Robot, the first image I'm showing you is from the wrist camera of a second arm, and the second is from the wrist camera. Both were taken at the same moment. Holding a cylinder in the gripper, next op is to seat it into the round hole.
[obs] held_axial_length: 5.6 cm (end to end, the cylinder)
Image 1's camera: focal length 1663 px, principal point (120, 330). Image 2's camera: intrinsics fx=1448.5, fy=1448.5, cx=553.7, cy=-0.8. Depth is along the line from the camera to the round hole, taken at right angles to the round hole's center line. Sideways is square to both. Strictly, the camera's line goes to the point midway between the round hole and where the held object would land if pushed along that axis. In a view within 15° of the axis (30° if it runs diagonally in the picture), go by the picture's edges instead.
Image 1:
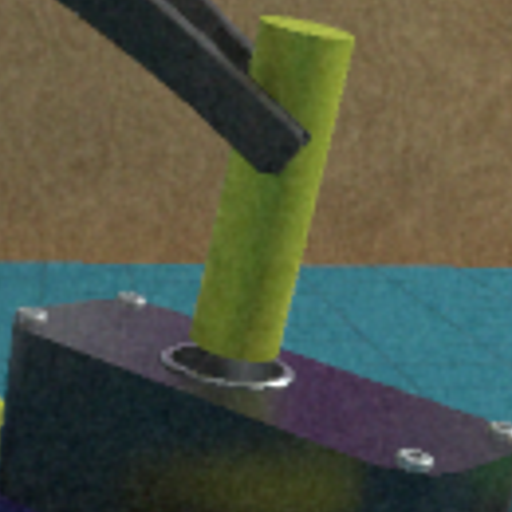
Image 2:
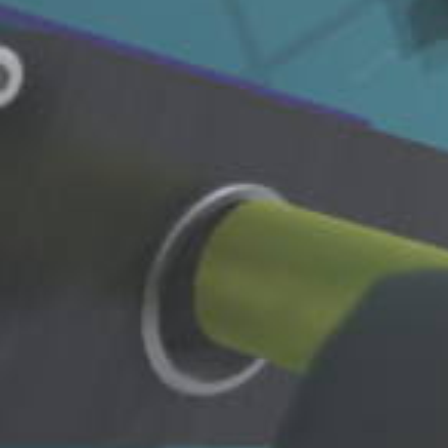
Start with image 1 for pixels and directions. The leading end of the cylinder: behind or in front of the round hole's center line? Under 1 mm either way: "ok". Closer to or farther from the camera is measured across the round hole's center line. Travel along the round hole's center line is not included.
behind
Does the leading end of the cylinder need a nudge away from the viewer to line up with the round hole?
no
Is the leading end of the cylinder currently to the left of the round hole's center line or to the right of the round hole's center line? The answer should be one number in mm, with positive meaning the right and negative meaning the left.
0.5
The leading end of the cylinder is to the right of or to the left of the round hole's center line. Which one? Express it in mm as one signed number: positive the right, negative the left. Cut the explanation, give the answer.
0.5
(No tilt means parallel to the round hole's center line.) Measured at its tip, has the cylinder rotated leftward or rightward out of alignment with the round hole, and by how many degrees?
Leftward, 4°
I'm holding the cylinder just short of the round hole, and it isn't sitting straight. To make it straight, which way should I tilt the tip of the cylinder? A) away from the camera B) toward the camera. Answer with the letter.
B
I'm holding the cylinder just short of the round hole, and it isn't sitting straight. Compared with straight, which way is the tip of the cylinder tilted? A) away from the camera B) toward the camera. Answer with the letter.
A
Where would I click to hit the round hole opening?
(227, 363)
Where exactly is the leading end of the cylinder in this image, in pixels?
(233, 344)
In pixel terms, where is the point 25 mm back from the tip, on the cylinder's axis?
(265, 206)
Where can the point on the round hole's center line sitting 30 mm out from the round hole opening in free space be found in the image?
(253, 192)
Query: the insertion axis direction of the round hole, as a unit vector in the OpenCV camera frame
[-0.13, 0.96, 0.26]
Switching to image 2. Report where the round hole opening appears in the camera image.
(231, 291)
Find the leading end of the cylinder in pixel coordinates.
(247, 271)
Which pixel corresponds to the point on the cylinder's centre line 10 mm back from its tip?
(320, 295)
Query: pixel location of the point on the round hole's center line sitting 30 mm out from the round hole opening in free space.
(446, 368)
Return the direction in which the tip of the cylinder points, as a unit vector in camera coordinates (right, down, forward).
[-0.86, -0.15, 0.49]
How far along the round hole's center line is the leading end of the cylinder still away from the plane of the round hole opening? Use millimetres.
2.7 mm
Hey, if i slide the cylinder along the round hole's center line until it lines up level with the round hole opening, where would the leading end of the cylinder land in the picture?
(230, 265)
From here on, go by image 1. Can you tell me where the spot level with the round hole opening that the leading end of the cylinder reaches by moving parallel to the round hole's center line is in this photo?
(231, 359)
